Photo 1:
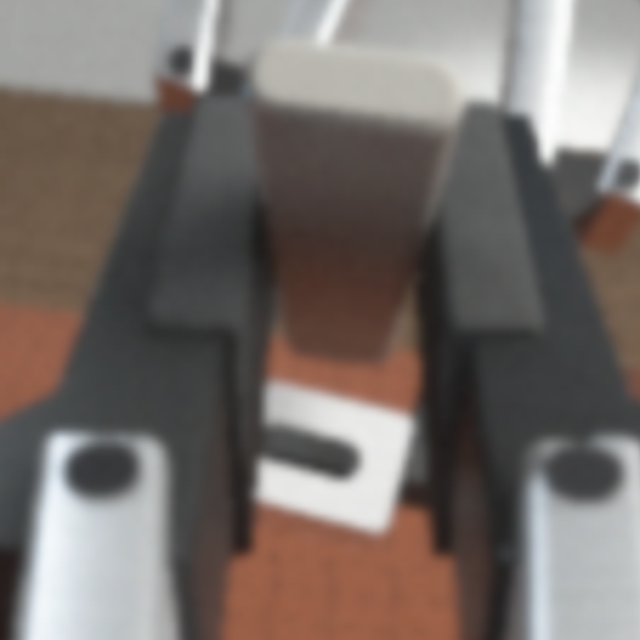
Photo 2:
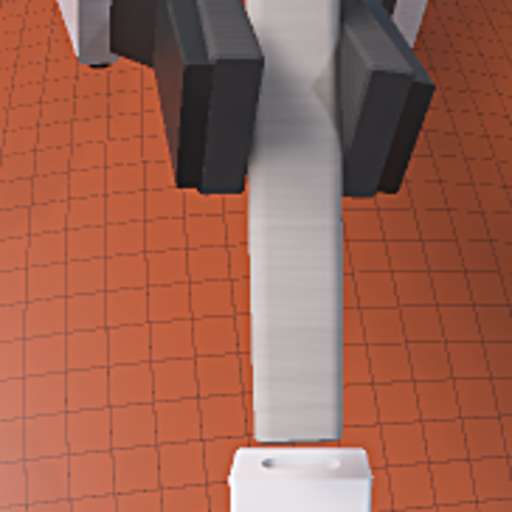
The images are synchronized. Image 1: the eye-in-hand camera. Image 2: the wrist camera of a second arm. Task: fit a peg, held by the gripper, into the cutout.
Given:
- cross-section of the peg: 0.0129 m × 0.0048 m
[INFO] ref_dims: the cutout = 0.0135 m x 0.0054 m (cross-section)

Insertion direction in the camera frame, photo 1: [-0.02, 0.42, 0.90]
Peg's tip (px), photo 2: [299, 440]
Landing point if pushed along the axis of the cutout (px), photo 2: [299, 491]
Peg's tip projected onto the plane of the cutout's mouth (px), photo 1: [337, 359]

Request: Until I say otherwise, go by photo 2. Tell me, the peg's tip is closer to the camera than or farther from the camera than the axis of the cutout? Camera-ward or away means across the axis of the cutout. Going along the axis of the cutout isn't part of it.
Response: Closer
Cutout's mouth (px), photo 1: [309, 451]
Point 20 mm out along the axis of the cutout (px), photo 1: [308, 421]
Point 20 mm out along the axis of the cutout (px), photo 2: [301, 345]
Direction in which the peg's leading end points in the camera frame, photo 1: [-0.02, 0.36, 0.93]
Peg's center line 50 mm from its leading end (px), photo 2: [294, 95]

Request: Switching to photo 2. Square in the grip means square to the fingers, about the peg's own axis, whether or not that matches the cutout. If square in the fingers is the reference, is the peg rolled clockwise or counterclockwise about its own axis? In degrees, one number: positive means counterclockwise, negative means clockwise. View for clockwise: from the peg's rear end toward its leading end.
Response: -7

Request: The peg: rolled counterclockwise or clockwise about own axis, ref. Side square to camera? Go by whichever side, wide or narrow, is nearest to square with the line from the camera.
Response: Counterclockwise

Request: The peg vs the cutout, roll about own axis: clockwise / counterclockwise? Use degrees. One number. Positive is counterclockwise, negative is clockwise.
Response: 8
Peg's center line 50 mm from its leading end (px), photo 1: [344, 240]

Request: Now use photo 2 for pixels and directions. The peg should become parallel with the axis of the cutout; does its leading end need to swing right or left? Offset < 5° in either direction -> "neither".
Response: neither
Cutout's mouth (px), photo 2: [301, 463]

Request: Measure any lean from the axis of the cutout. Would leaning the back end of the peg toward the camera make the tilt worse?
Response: No

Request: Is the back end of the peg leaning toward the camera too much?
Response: No
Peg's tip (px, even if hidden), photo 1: [338, 343]

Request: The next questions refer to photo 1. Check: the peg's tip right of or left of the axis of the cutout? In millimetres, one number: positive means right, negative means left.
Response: 3

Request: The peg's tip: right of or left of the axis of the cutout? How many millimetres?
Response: Right, 3 mm
